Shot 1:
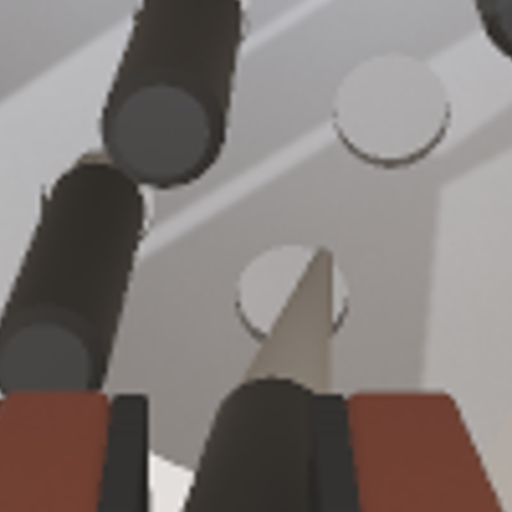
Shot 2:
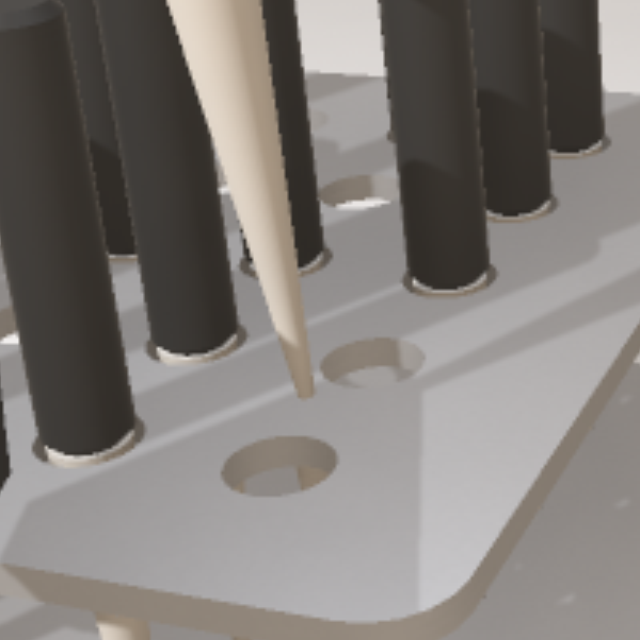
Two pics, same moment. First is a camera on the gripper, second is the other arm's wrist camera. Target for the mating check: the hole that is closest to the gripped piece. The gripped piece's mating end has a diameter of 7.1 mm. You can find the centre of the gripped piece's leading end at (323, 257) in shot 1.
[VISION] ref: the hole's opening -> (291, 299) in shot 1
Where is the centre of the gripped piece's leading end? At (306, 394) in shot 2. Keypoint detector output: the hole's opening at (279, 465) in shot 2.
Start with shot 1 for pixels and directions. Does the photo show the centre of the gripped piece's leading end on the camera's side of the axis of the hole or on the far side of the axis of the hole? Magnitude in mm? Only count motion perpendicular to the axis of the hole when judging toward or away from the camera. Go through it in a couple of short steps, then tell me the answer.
Shot 1: tip at (323, 257), hole at (291, 299)
Shot 2: tip at (306, 394), hole at (279, 465)
Let g be the gap along the axis, d the offset away from shot 1's camera, and s the offset to the right in shot 1
s ≈ 2.5 mm
In shot 1 it looks -3.4 mm out along the axis: 0.32 g + 0.95 d - 0.02 s = -3.4
In shot 2 it looks 5.3 mm out along the axis: 0.86 g - 0.51 d - 0.04 s = 5.3
Solving: g = 3.5 mm, d = -4.7 mm
Answer: 4.7 mm to the camera's side
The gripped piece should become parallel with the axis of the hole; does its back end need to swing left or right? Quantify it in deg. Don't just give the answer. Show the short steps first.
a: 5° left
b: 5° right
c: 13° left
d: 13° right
Tip at (323, 257)
30 mm back along its center line: (286, 391)
If it were straight, that would be at (325, 391)
The difference has a component of 39.0 px left
At about 14.98 px/mm, that's 39.0 / 14.98 = 2.6 mm
Its back end leans asin(2.6 / 30) = 5° that way, so its tip points right
Answer: b
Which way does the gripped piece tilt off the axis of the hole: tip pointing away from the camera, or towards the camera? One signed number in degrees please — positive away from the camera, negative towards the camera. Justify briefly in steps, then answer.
Tip at (323, 257)
30 mm back along its center line: (286, 391)
If it were straight, that would be at (325, 391)
The difference has a component of 1.1 px away from the camera
At about 14.0 px/mm, that's 1.1 / 14.0 = 0.1 mm
Its back end leans asin(0.1 / 30) = 0° that way
Answer: 0
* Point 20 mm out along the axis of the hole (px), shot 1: (289, 386)
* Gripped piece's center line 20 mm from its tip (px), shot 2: (254, 170)
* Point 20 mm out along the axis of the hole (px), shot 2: (248, 236)
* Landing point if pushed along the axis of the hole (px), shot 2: (311, 431)
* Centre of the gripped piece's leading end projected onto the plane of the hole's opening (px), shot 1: (323, 244)
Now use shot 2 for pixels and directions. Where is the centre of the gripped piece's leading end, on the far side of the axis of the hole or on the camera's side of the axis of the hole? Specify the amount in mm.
4.5 mm to the far side
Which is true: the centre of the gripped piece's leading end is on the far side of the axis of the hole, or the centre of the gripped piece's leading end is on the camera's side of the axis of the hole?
Far side
